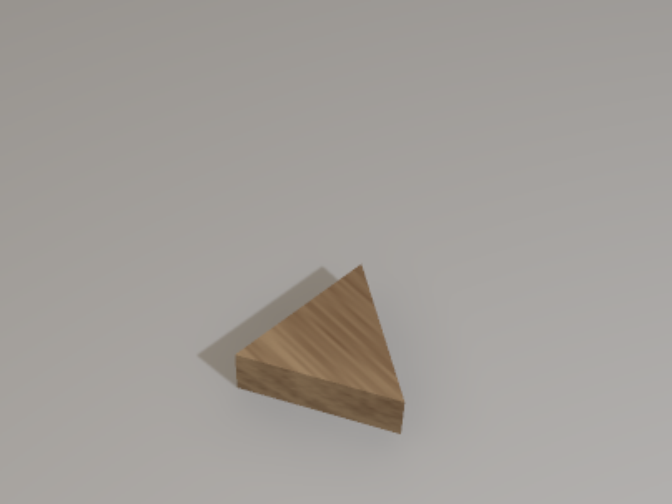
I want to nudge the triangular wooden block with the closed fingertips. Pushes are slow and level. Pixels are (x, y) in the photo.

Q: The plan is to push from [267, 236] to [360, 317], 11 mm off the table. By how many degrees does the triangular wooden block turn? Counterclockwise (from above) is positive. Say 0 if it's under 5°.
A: -20
